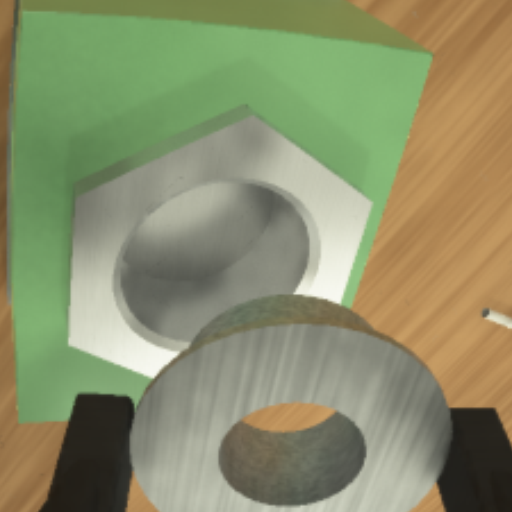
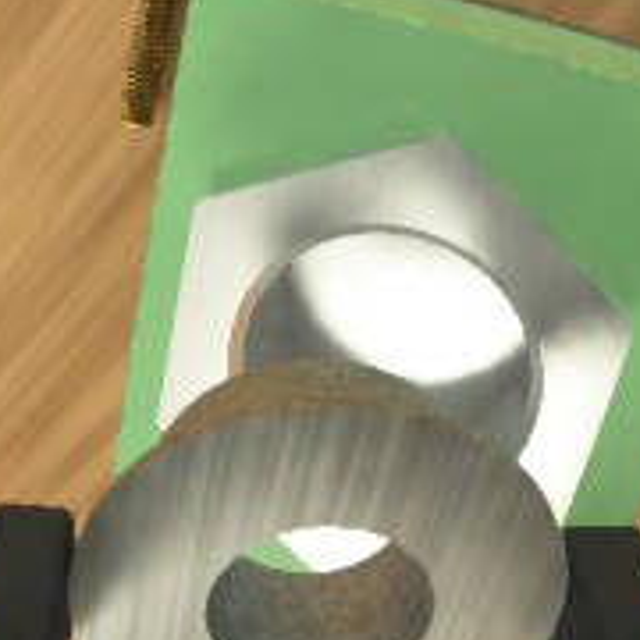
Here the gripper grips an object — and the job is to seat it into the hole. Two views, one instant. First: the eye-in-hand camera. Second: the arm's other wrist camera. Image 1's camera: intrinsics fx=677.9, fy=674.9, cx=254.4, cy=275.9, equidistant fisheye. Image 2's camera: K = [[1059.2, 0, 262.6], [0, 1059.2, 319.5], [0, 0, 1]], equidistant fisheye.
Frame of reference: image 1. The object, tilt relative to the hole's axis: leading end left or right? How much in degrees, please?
12.9° right
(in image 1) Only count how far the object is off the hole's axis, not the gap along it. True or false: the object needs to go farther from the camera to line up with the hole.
False
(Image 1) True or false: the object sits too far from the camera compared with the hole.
True
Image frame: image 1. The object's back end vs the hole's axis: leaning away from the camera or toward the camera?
Toward
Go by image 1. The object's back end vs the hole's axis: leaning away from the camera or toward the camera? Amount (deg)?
13.4° toward
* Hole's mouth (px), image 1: [220, 273]
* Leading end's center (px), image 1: [285, 384]
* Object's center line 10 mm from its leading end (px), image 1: [289, 419]
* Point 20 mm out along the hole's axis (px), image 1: [246, 330]
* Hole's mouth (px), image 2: [381, 380]
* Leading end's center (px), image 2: [310, 498]
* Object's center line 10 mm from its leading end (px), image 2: [315, 553]
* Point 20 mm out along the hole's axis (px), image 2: [357, 440]
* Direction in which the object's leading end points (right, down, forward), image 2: [-0.02, -0.49, 0.87]
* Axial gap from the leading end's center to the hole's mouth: 36.5 mm
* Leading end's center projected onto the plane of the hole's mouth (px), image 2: [365, 377]
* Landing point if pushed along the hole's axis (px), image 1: [231, 272]
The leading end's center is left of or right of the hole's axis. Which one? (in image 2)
Left
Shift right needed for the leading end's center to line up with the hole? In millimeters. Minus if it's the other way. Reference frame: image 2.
2.5
